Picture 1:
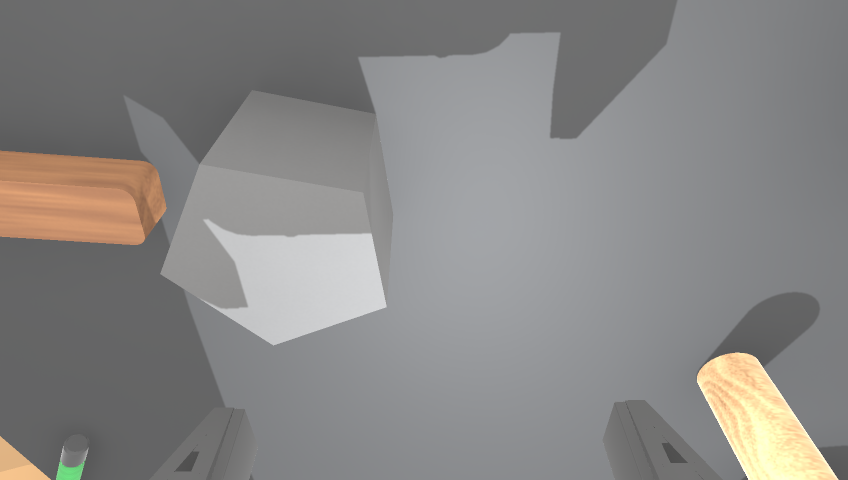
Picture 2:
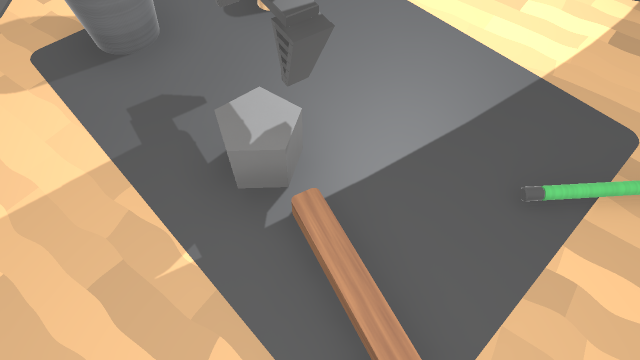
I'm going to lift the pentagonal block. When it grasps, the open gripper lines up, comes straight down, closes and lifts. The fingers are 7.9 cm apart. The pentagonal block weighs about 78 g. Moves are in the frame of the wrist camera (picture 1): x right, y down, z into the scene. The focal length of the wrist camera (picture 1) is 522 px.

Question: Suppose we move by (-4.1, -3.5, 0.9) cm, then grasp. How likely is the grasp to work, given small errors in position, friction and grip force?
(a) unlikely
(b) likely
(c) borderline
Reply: c

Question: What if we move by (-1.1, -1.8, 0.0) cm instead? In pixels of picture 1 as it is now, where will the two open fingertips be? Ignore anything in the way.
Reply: (204, 346) and (559, 339)

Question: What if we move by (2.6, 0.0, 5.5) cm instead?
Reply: (387, 367) and (628, 362)

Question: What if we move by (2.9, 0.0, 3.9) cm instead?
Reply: (391, 379) and (656, 374)
